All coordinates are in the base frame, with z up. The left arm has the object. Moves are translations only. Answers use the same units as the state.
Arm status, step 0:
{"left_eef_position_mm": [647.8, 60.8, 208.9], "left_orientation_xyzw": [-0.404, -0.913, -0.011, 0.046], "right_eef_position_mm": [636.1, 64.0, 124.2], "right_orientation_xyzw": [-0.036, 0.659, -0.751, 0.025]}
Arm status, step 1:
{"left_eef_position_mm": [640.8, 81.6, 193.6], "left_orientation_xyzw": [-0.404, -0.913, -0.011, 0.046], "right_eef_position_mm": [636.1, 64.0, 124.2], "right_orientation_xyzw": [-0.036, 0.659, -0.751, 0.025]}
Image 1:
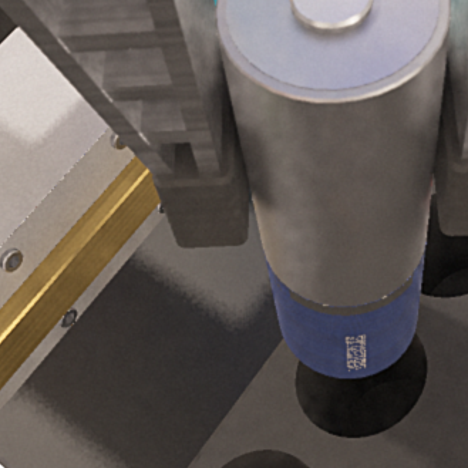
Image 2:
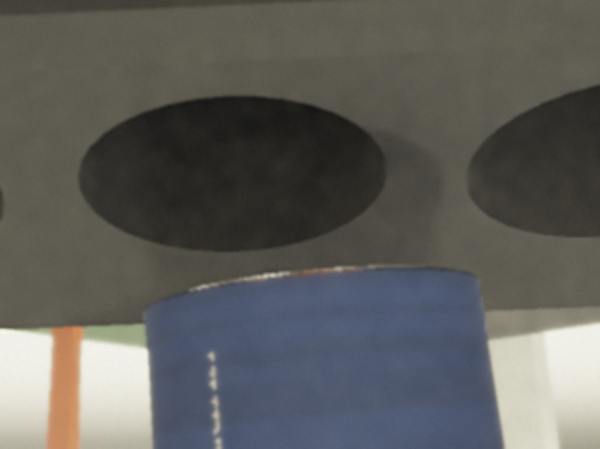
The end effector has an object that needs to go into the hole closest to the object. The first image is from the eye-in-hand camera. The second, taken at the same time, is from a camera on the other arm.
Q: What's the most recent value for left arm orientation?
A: [-0.404, -0.913, -0.011, 0.046]
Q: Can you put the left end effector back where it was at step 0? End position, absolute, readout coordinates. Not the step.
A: [647.8, 60.8, 208.9]
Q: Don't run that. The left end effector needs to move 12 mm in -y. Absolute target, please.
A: [640.8, 69.6, 193.6]
